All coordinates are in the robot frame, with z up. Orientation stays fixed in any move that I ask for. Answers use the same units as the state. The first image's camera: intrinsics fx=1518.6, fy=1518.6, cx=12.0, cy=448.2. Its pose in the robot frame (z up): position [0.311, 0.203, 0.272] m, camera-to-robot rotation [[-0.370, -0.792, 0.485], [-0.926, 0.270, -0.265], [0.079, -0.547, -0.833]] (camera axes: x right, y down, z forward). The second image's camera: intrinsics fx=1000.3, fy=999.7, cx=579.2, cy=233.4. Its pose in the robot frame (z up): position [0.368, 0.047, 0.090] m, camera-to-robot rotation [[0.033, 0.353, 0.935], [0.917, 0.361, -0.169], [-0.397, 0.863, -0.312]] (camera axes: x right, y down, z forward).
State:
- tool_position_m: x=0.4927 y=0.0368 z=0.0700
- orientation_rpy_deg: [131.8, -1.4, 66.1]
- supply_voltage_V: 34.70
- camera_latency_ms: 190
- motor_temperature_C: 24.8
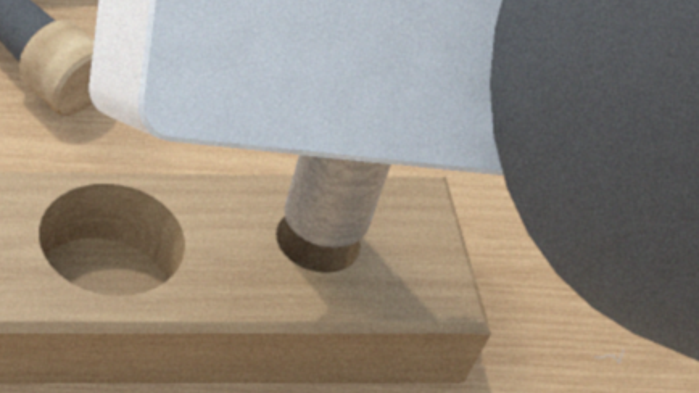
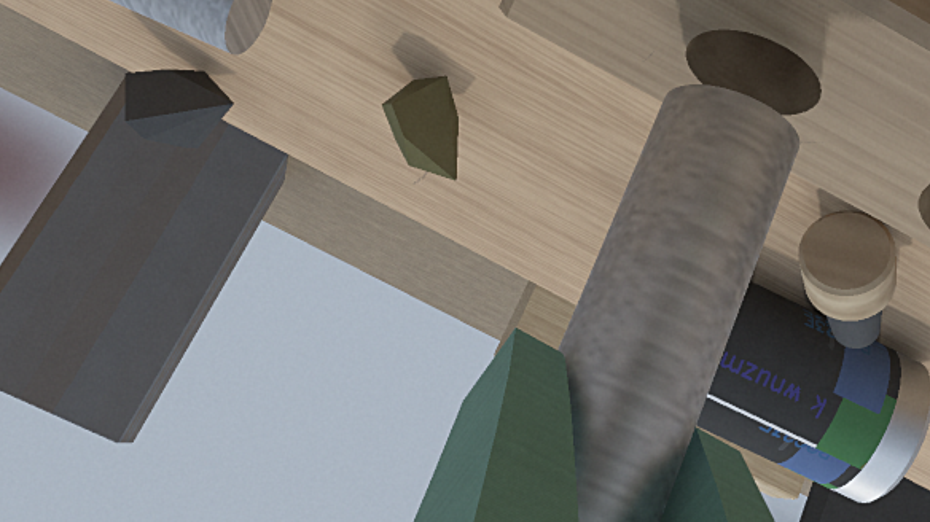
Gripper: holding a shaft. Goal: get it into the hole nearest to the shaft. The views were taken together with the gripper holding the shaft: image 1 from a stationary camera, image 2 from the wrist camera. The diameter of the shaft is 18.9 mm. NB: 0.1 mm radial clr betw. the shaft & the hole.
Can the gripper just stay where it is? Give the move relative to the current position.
x=0.0000 y=0.0000 z=0.0000
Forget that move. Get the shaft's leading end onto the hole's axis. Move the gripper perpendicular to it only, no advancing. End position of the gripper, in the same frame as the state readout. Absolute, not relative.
x=0.4926 y=0.0369 z=0.0700
